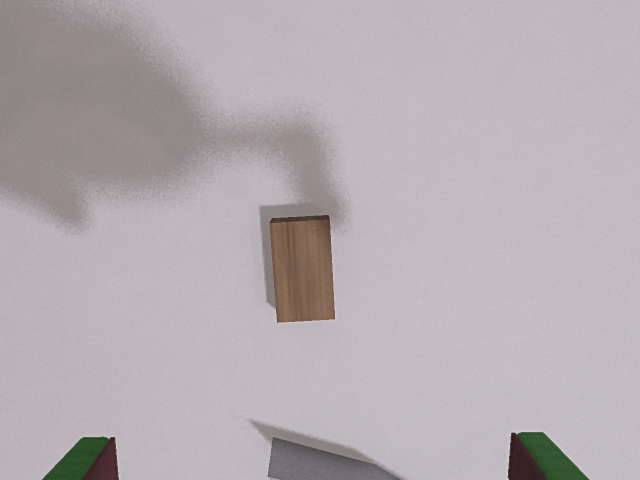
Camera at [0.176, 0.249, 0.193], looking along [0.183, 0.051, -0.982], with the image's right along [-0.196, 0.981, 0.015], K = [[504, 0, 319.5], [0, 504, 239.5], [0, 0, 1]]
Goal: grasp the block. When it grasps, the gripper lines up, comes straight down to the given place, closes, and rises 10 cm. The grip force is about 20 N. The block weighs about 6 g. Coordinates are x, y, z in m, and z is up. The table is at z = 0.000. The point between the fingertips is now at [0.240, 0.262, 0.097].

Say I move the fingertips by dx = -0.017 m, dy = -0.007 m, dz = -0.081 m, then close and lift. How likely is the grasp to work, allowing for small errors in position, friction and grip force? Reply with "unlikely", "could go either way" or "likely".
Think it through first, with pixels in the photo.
Open fingertips: [188, 276] and [417, 274]
Their height above the table: 0.016 m
Way in: clear.
Between the pads: nothing. They close 0.004 m short of it.
Answer: unlikely
